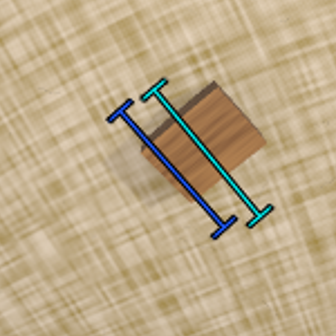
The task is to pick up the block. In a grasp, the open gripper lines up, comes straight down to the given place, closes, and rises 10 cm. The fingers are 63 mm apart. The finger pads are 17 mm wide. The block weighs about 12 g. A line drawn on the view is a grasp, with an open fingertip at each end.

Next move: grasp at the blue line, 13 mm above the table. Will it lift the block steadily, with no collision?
Yes.
